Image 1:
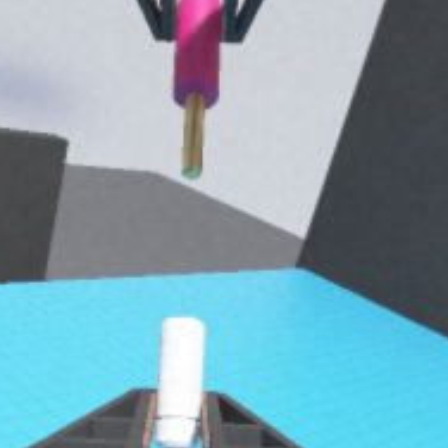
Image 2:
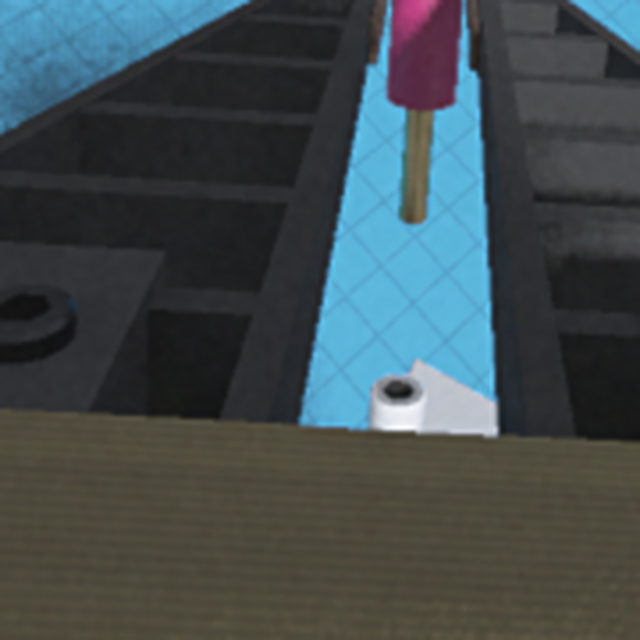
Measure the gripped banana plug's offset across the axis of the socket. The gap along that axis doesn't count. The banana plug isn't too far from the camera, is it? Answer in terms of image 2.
No, it isn't.

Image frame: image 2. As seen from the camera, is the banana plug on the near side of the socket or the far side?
near
